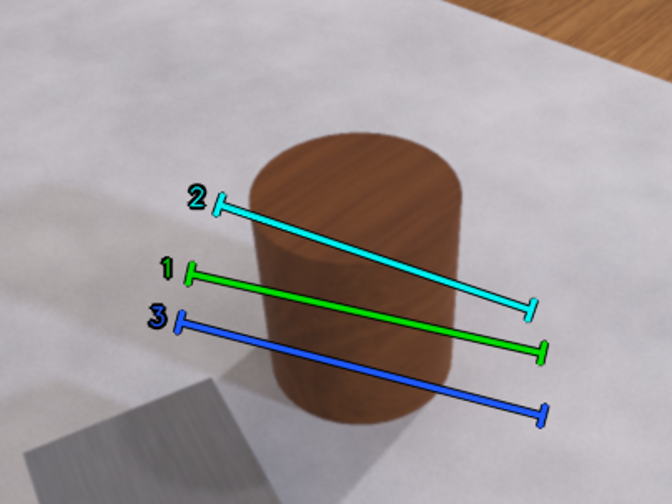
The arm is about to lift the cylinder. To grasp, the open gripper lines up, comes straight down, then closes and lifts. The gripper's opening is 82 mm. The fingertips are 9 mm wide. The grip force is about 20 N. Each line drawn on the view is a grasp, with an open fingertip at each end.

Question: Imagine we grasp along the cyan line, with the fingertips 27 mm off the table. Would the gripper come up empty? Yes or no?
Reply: No
